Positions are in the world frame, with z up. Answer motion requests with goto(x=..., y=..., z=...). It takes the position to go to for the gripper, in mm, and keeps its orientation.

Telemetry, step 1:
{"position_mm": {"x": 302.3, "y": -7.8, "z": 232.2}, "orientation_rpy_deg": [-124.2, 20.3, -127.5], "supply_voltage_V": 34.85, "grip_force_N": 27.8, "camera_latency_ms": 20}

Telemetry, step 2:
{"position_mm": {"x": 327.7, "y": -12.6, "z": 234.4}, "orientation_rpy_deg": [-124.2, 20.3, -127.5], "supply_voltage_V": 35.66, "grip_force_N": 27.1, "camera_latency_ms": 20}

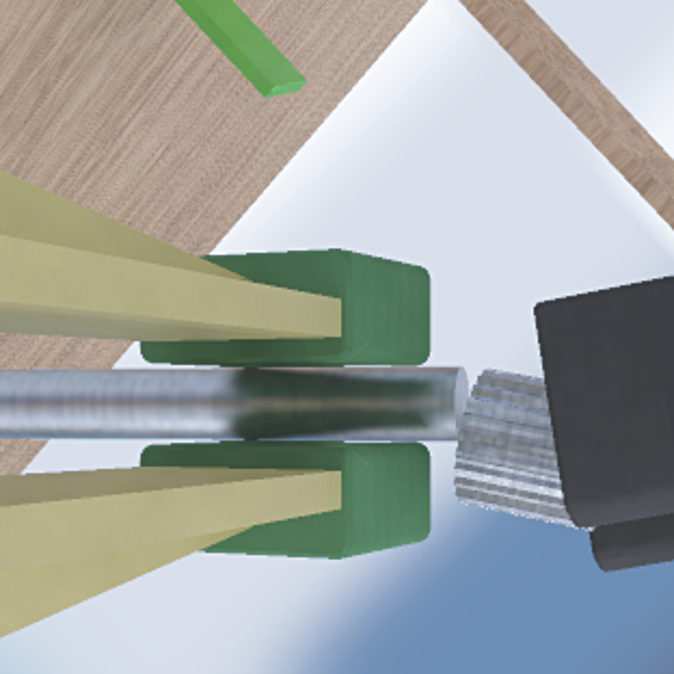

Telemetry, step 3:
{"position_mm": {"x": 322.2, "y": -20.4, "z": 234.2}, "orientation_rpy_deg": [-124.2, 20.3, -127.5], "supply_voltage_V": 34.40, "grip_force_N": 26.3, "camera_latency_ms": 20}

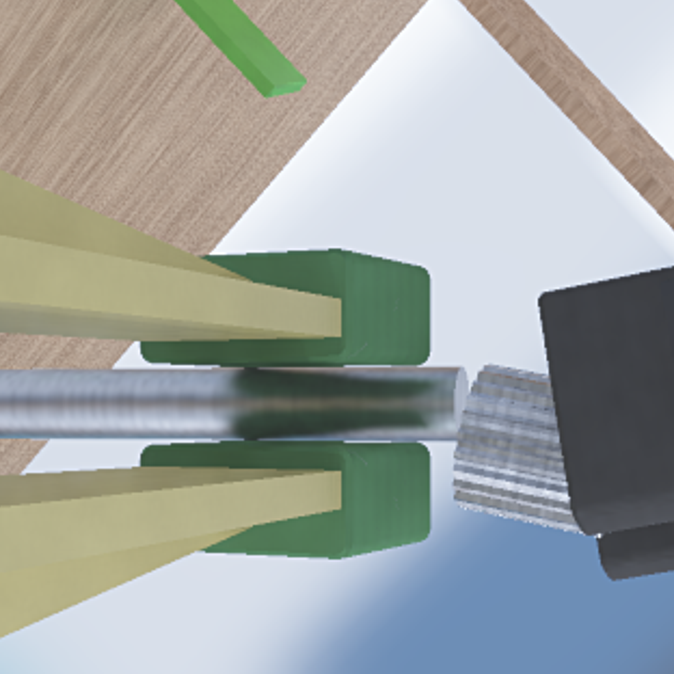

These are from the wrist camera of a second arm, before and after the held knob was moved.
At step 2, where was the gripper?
{"x": 327.7, "y": -12.6, "z": 234.4}
